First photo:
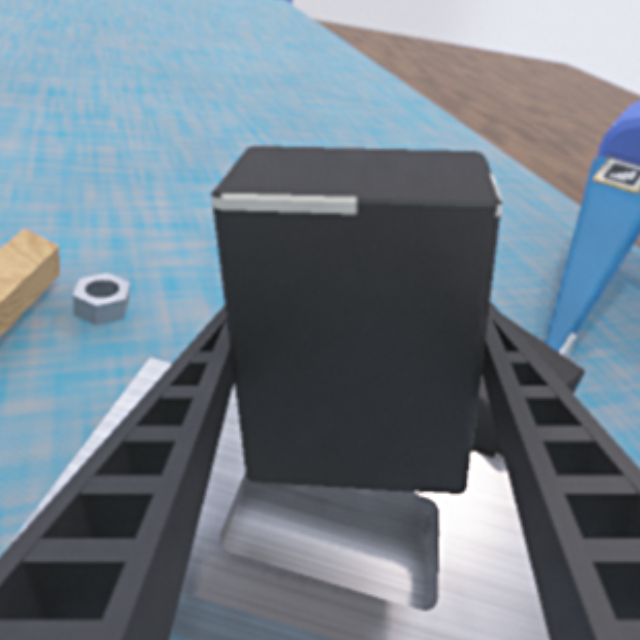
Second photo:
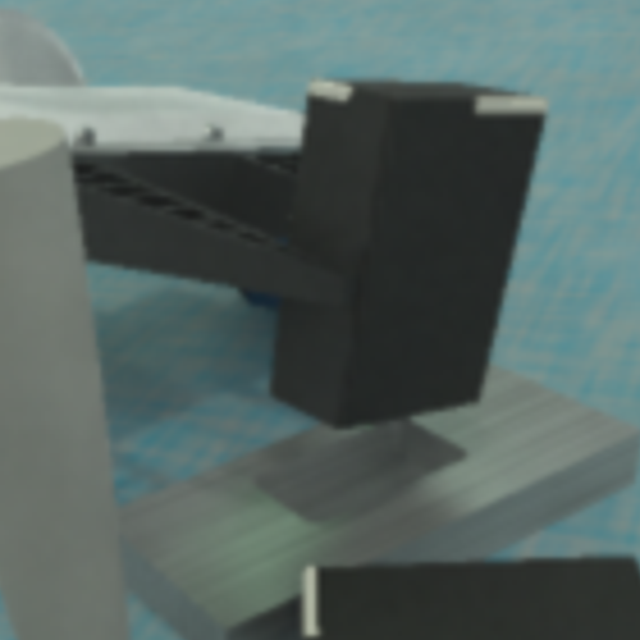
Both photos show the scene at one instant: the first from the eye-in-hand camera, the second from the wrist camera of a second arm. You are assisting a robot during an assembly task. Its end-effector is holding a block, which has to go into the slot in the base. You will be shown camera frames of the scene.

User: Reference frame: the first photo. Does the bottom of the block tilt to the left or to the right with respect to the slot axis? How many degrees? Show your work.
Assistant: Bottom at (359, 442)
50 mm back along its center line: (359, 178)
If it were straight, that would be at (441, 191)
The difference has a component of 81.5 px to the left
At about 7.21 px/mm, that's 81.5 / 7.21 = 11.3 mm
Its tail end leans asin(11.3 / 50) = 13° that way, so its bottom points to the right
Answer: right, 13°
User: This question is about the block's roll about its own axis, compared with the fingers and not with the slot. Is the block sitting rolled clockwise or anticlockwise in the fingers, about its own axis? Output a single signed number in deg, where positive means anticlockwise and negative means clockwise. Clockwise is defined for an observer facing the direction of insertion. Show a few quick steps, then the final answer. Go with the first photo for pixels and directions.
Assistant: Across its bottom, its midline runs from (260, 436) to (460, 448)
Square in the fingers, that would run from (258, 442) to (459, 442)
So it's rolled about 4° clockwise
Answer: -4
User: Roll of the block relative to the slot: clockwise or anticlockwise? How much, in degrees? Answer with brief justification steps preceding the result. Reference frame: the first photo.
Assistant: Across its bottom, its midline runs from (260, 436) to (460, 448)
Matched to the slot, that would run from (262, 430) to (461, 454)
So it's rolled about 4° anticlockwise
Answer: anticlockwise, 4°
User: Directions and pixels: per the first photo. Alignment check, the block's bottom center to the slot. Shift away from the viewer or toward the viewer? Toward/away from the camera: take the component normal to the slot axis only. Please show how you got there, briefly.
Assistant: The first photo: bottom at (359, 442), slot at (337, 521)
The second photo: bottom at (375, 399), slot at (359, 467)
Let g be the gap along the axis, d the offset away from the first photo's camera, and s the offset to the right in the first photo
s ≈ -0.8 mm
In the first photo it looks 13.0 mm out along the axis: 0.59 g + 0.8 d = 13.0
In the second photo it looks 12.2 mm out along the axis: 0.86 g - 0.43 d - 0.27 s = 12.2
Solving: g = 16.1 mm, d = 4.4 mm
Answer: toward
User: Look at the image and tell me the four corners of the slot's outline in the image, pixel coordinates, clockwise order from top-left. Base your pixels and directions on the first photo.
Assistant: (255, 445), (441, 500), (438, 615), (214, 547)
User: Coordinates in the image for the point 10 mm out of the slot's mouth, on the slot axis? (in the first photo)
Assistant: (349, 485)
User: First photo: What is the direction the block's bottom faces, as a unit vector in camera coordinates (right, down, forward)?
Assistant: [0.00, 0.90, 0.44]
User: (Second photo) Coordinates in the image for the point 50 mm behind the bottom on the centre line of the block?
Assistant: (430, 97)
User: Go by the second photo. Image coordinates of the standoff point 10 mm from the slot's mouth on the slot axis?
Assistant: (359, 421)
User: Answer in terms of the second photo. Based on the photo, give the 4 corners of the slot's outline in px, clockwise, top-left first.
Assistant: (245, 479), (399, 414), (474, 454), (314, 527)
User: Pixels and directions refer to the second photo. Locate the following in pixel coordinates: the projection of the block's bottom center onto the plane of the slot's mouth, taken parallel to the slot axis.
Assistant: (375, 475)
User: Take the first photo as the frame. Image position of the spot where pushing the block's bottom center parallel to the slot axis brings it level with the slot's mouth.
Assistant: (340, 500)
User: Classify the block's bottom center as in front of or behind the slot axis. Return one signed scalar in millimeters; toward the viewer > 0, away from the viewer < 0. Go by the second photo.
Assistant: +3.2
